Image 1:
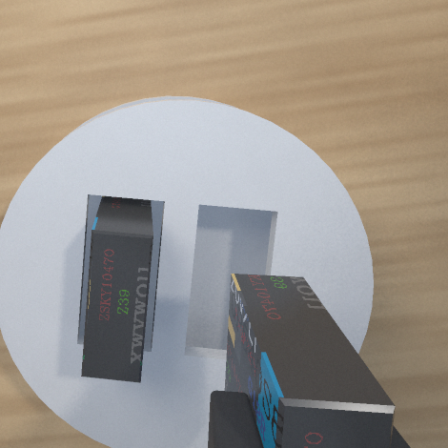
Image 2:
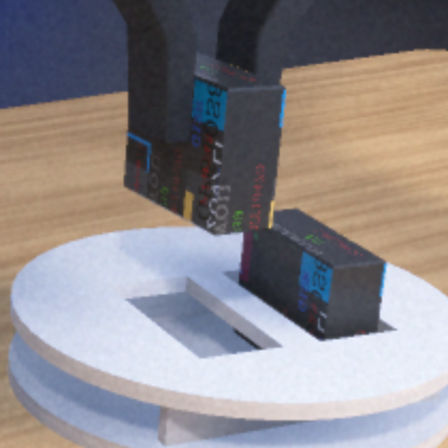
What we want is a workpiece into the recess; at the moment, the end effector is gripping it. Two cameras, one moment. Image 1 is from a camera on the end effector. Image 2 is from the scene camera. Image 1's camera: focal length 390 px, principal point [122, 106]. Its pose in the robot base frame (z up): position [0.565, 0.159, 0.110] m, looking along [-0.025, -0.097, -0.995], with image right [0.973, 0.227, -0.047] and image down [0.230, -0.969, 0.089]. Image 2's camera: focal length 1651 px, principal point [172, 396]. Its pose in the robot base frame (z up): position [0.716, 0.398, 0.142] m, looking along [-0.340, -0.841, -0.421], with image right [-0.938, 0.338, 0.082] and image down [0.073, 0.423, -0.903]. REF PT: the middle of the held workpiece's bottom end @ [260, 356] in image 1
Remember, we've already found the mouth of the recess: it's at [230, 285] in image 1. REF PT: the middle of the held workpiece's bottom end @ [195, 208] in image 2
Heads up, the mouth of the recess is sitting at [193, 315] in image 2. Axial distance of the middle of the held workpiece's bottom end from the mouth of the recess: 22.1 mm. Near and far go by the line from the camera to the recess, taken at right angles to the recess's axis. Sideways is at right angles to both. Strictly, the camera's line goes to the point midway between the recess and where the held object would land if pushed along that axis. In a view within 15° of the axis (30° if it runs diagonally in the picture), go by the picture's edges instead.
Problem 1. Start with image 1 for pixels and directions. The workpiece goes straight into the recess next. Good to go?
Not yet. Twist the workpiece 3 degrees clockwise, as seen from its rear end. Then push it straight in.
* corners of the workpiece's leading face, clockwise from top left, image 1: [233, 274], [299, 278], [287, 434], [224, 429]
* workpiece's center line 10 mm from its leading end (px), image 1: [278, 401]
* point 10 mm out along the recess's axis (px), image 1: [240, 309]
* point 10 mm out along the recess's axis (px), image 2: [197, 268]
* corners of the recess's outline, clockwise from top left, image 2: [107, 285], [186, 276], [284, 346], [199, 358]
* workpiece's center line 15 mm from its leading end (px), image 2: [201, 133]
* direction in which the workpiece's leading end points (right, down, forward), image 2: [-0.08, 0.92, 0.39]
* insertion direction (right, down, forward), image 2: [-0.08, 0.90, 0.42]
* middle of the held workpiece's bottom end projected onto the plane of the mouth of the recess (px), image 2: [185, 312]
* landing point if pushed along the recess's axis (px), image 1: [233, 291]
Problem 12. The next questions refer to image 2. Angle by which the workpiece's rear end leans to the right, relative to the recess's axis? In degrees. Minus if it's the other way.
0
